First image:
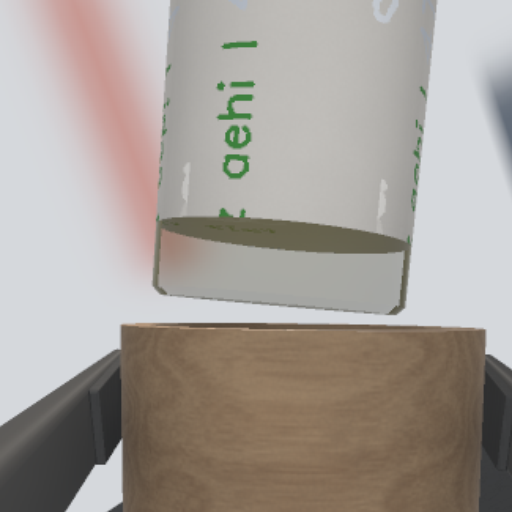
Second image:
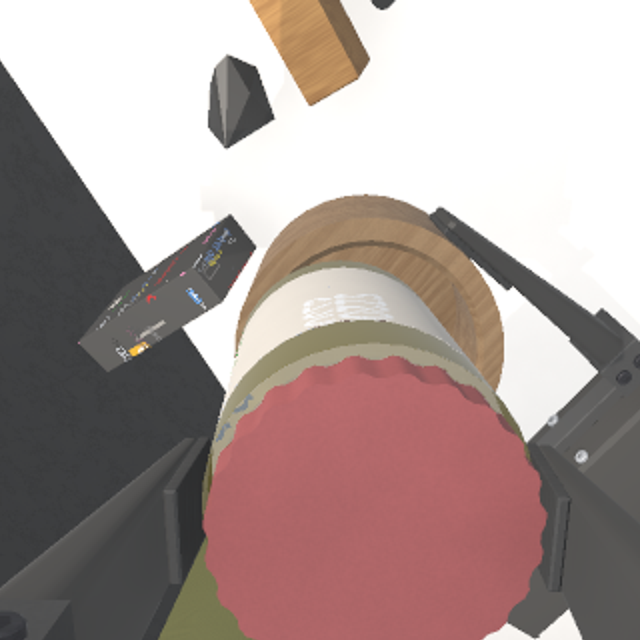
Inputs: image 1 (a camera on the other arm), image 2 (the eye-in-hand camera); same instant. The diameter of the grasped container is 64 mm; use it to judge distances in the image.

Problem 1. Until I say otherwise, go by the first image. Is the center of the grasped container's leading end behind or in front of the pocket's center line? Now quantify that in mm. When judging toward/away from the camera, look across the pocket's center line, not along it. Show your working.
The first image: leading end at (278, 305), pocket at (302, 326)
The second image: leading end at (340, 363), pocket at (369, 358)
Let g be the gap along the axis, d the offset away from the first image's camera, and s the offset to the right in the first image
s ≈ -6.1 mm
In the first image it looks 5.3 mm out along the axis: 1.0 g + 0.02 d = 5.3
In the second image it looks 0.4 mm out along the axis: 0.3 g - 0.69 d - 0.66 s = 0.4
Solving: g = 5.2 mm, d = 7.5 mm
=> 7.5 mm behind
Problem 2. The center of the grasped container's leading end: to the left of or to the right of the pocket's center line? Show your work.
Leading end at (278, 305), pocket at (302, 326)
Gap along the axis ≈ 5.2 mm
Pushed straight in, it lands at (278, 325)
Its miss has a component of 24.2 px to the left
Scale that way ≈ 3.97 px/mm
Offset = 24.2 / 3.97 = 6.1 mm
=> Left
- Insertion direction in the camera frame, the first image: [-0.01, 1.00, 0.10]
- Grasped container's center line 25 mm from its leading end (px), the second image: (344, 384)
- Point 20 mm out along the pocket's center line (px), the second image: (372, 377)
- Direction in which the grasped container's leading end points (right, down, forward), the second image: [-0.07, -0.38, 0.92]
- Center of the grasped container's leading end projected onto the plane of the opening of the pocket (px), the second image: (340, 358)
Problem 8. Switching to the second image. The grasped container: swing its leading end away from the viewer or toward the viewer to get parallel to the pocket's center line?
Toward
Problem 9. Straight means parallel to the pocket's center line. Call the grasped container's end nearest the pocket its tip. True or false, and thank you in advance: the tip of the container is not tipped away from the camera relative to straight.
False
